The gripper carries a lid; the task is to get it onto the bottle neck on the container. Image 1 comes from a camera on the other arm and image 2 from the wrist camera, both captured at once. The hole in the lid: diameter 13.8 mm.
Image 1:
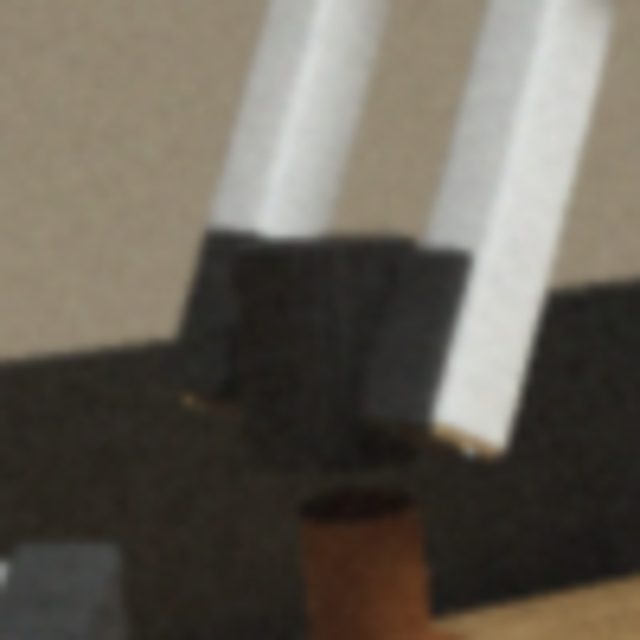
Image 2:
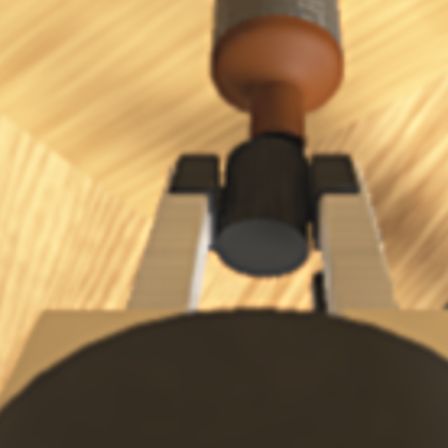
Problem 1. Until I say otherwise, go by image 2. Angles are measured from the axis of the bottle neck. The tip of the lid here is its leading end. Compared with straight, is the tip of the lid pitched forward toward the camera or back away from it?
The tip is pitched back away from the camera.

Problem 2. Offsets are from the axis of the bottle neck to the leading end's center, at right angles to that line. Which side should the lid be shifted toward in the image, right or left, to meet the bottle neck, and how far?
Right, 2.1 mm

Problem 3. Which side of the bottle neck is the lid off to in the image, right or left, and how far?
Left, 2.1 mm

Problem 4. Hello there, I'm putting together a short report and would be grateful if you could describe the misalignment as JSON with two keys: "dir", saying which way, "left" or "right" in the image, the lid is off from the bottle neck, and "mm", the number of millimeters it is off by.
{"dir": "left", "mm": 2.1}
